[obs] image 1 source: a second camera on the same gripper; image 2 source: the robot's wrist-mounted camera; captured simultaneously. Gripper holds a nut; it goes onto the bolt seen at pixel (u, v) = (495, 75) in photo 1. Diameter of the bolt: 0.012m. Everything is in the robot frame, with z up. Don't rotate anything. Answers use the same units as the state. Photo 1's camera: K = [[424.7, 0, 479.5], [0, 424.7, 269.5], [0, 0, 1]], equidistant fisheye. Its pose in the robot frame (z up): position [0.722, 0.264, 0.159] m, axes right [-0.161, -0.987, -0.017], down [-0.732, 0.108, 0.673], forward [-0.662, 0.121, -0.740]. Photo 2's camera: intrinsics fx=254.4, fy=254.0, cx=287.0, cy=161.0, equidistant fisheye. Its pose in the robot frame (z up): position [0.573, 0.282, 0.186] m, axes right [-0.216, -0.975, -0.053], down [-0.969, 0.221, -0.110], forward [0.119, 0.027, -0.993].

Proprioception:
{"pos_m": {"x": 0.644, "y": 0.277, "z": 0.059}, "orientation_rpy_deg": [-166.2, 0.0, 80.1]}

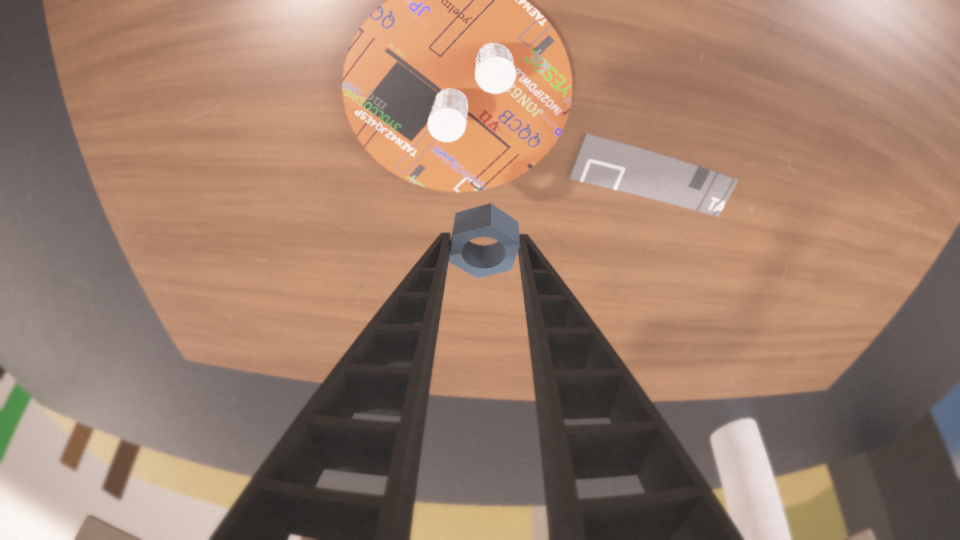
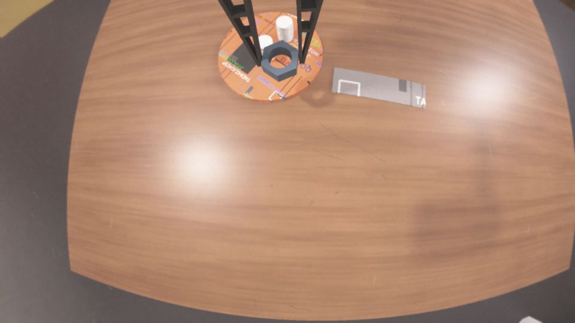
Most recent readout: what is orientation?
[-166.2, 0.0, 80.1]

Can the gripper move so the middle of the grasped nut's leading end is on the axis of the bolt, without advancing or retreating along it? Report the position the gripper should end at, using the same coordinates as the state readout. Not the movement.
{"x": 0.687, "y": 0.267, "z": 0.059}
